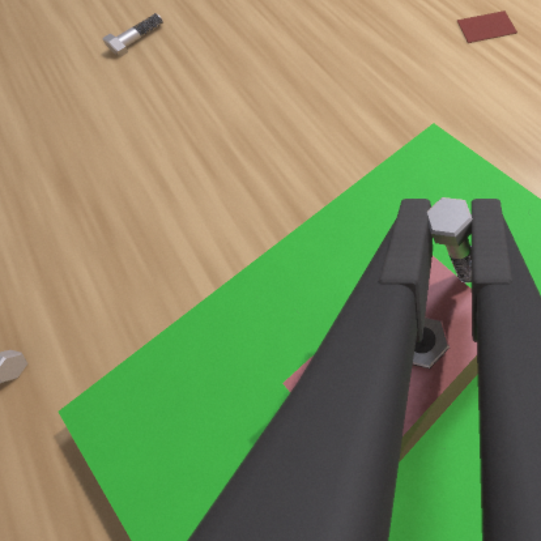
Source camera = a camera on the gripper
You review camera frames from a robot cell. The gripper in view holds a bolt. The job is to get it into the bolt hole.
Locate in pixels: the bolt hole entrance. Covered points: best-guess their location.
(422, 340)
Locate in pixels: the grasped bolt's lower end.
(467, 273)
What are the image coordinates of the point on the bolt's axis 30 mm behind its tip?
(448, 216)
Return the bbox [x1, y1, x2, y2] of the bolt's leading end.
[457, 264, 477, 283]
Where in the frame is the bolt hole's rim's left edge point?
(408, 341)
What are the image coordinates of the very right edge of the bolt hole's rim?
(435, 338)
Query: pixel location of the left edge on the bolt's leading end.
(457, 275)
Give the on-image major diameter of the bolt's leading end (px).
21 px
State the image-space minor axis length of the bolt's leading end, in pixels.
19 px
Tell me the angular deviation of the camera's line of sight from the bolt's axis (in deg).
25°
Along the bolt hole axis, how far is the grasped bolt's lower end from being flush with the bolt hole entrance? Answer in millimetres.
2 mm
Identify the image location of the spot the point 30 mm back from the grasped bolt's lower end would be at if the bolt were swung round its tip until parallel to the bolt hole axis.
(467, 215)
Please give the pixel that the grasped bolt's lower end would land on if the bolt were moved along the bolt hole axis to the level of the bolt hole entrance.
(467, 276)
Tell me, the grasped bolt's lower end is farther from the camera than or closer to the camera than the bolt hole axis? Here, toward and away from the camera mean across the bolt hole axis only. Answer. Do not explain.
Farther
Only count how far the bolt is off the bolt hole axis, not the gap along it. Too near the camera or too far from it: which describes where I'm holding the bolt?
Too far from it.
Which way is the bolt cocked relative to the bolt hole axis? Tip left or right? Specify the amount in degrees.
Right, 8°
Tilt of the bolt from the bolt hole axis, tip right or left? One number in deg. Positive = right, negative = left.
8
